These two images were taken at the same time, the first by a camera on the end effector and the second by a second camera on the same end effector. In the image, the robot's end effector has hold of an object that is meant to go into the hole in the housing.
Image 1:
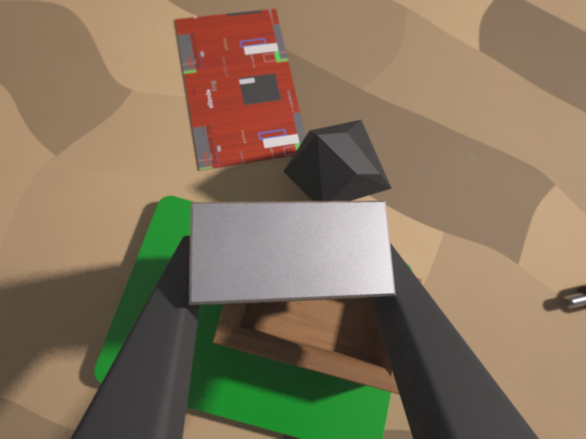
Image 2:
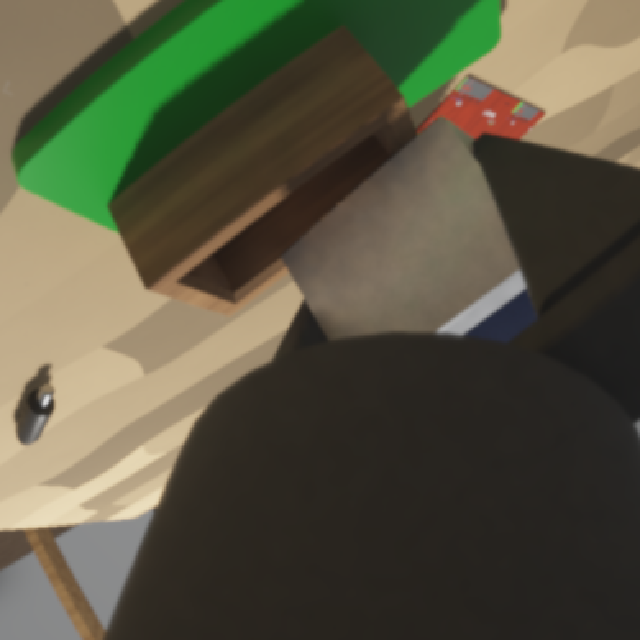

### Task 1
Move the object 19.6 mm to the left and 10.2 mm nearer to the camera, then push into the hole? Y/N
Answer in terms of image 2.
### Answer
No. Swing the object's back end 2 deg to the right, pivoting on its leading end. Roll it 18 deg clockwise, as seen from its back end. Then make that move, and push it straight in.
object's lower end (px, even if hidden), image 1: (280, 265)
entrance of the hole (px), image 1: (322, 309)
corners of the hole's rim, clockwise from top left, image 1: (260, 252), (401, 292), (386, 369), (237, 327)
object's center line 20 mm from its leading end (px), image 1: (286, 258)
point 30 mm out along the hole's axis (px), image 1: (339, 309)
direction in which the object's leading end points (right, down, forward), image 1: [-0.13, 0.22, 0.97]
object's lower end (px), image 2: (379, 194)
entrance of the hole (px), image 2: (302, 222)
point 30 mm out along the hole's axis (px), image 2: (370, 325)
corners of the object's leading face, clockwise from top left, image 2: (282, 253), (439, 116), (473, 139), (333, 257)
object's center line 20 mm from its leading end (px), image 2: (422, 257)
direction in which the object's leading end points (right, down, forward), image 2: [-0.53, -0.80, 0.27]
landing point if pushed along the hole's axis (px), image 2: (377, 190)
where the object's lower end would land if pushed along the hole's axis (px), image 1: (279, 265)

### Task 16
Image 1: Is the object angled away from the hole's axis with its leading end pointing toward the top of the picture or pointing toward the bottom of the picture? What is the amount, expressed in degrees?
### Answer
0 deg

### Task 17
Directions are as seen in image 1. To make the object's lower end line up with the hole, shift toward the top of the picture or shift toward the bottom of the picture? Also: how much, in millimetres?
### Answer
15.8 mm down

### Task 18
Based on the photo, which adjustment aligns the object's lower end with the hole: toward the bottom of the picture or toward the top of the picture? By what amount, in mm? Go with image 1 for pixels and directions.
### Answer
15.8 mm down
